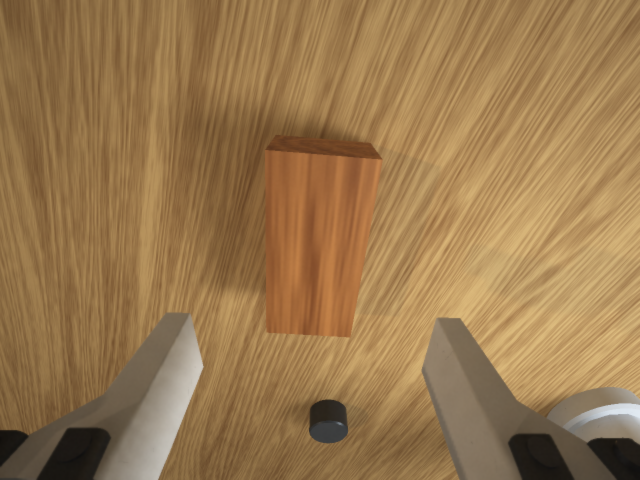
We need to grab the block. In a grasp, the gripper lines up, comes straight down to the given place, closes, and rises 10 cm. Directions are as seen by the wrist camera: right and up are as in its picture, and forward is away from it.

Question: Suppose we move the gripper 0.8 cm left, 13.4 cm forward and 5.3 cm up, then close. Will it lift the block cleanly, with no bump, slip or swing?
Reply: No
